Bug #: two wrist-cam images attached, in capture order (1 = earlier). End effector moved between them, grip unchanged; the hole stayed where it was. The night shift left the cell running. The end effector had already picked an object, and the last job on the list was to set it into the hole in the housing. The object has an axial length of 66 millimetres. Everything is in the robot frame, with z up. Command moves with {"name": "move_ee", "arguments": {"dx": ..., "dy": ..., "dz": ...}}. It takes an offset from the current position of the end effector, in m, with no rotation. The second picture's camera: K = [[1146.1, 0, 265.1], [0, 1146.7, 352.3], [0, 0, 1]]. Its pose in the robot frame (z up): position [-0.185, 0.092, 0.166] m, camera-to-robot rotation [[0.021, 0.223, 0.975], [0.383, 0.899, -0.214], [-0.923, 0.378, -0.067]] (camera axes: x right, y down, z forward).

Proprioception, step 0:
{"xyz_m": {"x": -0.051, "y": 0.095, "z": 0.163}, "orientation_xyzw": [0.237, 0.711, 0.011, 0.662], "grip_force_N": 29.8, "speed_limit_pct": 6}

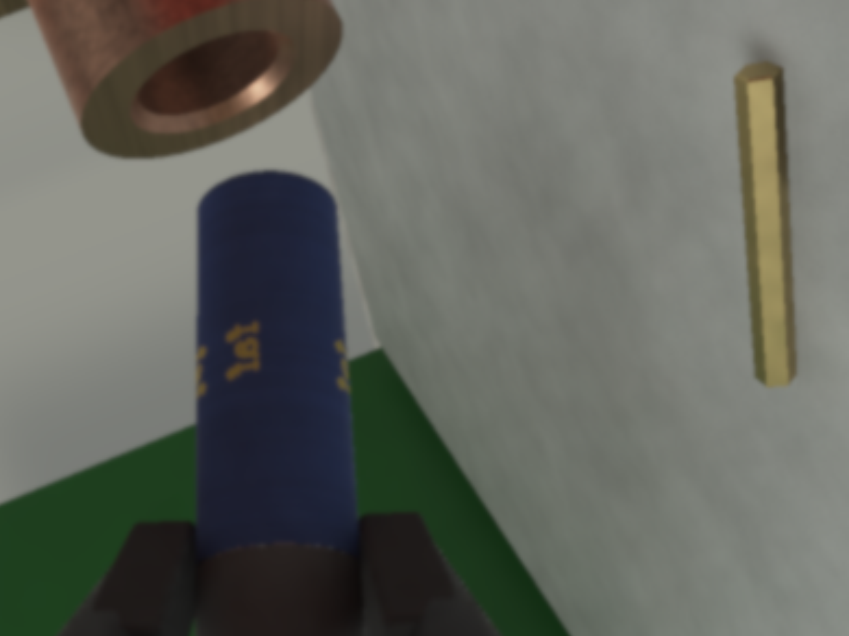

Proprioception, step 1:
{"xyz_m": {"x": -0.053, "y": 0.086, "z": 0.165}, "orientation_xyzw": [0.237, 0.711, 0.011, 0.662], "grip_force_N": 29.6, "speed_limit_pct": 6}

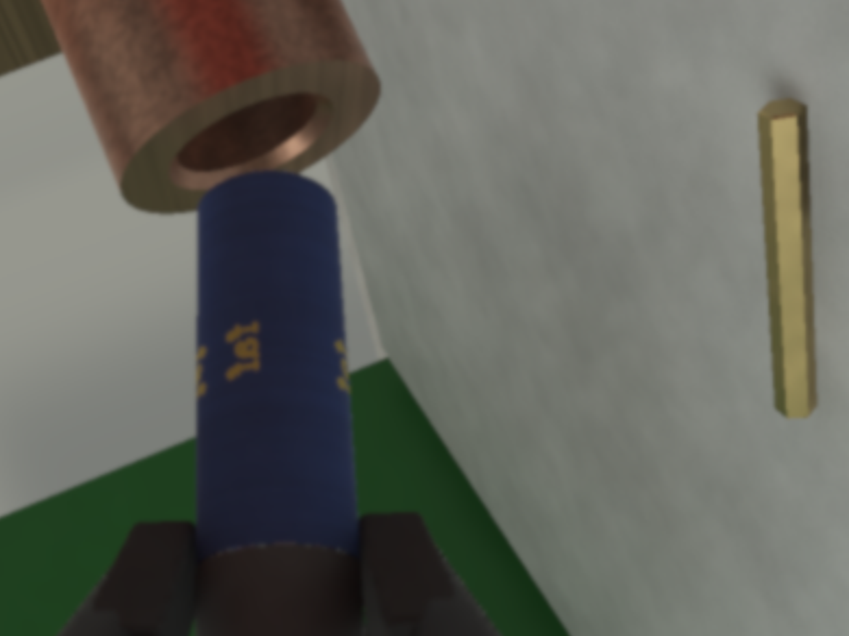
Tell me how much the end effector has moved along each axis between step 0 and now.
{"x": -0.002, "y": -0.009, "z": 0.002}
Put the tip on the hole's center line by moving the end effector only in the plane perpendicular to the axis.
{"name": "move_ee", "arguments": {"dx": 0.001, "dy": 0.000, "dz": -0.002}}
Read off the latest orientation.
[0.237, 0.711, 0.011, 0.662]
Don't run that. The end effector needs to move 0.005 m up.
{"name": "move_ee", "arguments": {"dx": 0.000, "dy": 0.000, "dz": 0.005}}
